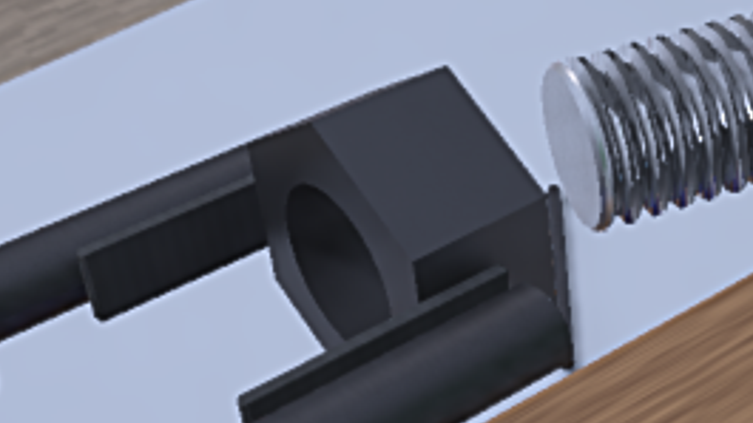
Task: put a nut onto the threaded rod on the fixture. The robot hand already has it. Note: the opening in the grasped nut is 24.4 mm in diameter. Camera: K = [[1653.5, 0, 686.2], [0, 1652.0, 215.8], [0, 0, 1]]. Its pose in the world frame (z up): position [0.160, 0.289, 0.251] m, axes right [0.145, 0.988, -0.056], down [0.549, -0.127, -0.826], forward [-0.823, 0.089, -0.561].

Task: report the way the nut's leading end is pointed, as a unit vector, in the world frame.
[-0.56, 0.83, -0.03]
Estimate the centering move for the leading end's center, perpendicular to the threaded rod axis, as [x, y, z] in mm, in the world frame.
[6.1, 1.7, 9.0]
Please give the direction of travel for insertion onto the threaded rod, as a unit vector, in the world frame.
[-0.26, 0.97, 0.00]
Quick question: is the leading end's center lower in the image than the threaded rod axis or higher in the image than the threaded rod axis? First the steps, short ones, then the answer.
Leading end at [466, 209], threaded rod at [570, 149]
Gap along the axis ≈ 13.5 mm
Pushed straight on, it lands at [560, 183]
Its miss has a component of 30.4 px down in the image
Scale that way ≈ 7.44 px/mm
Offset = 30.4 / 7.44 = 4.1 mm
Answer: Lower
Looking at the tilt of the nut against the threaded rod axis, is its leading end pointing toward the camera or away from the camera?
Away
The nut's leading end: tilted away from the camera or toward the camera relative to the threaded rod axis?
Away
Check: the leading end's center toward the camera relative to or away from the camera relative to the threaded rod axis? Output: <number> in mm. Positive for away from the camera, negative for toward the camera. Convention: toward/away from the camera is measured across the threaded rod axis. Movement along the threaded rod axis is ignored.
+10.3
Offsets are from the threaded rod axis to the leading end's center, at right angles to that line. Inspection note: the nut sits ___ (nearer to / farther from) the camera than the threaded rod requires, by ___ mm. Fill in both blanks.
Farther from, 10.3 mm
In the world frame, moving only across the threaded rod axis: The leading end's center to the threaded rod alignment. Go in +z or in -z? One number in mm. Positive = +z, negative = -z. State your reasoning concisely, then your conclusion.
Move down in the image ≈ -4.1 mm, along [0.53, 0.14, -0.84]
Move away from the camera ≈ -10.3 mm, along [-0.81, -0.22, -0.55]
z: -4.1 × -0.84 + -10.3 × -0.55 = 9.1 mm
Answer: +9.1
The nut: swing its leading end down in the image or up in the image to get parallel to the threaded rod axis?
Down
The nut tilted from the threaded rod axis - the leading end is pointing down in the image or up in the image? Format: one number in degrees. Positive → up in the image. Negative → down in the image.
+9
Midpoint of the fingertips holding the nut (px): [416, 236]
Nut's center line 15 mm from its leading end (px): [373, 254]
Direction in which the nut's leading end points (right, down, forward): [0.74, -0.39, 0.55]
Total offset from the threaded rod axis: 11.1 mm
